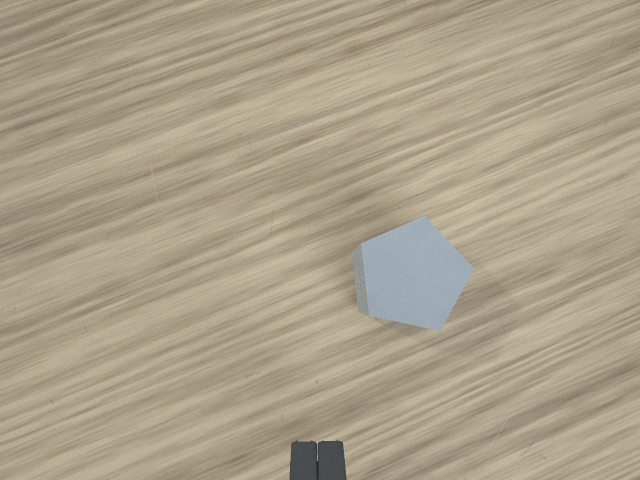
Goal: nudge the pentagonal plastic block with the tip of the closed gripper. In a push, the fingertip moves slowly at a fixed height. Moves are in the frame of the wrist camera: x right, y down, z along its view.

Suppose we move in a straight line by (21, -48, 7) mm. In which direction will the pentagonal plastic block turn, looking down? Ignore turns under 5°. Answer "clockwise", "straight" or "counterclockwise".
clockwise

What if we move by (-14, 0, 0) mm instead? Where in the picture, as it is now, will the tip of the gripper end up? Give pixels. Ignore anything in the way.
(266, 469)
